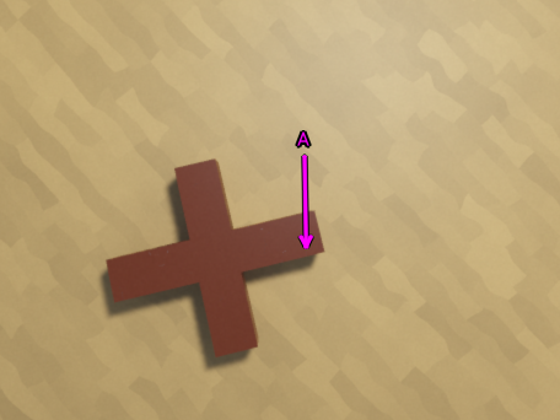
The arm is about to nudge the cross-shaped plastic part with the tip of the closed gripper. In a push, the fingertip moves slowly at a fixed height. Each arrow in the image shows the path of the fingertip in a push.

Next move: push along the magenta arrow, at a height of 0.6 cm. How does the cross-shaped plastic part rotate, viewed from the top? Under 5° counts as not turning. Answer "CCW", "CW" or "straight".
CW
